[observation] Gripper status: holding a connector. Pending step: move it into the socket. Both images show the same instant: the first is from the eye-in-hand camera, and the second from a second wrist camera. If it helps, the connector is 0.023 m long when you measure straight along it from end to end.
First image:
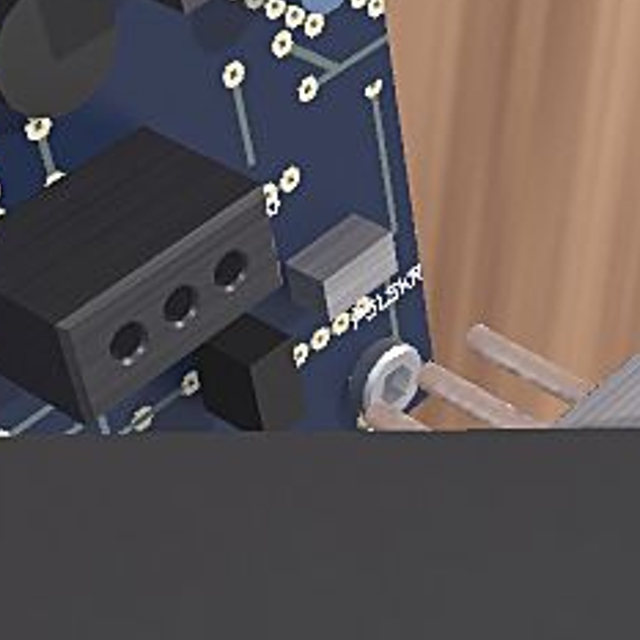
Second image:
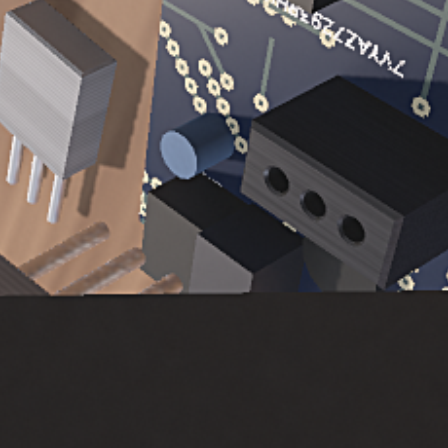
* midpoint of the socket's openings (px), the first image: (181, 306)
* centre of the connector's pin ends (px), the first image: (425, 374)
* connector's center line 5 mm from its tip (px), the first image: (500, 416)
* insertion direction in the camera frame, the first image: [-0.80, -0.38, 0.47]
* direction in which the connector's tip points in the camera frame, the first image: [-0.78, -0.40, 0.48]
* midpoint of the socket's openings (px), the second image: (313, 205)
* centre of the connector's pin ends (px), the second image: (138, 255)
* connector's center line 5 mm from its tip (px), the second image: (85, 287)
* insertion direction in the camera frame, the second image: [0.81, -0.40, 0.43]
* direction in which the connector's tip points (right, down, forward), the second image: [0.79, -0.41, 0.45]
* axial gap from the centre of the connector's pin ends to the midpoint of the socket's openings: 13.7 mm
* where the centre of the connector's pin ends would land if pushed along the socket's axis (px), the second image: (276, 179)
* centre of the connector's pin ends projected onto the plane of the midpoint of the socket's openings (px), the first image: (232, 272)
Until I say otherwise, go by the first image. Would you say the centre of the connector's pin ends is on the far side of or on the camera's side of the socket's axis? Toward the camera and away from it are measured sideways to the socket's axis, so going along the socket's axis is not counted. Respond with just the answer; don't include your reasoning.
far side
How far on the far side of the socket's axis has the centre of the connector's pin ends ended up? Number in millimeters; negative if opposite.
2.2
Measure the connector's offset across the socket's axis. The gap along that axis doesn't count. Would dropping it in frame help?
Yes
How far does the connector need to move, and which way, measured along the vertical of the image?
2.8 mm toward the bottom
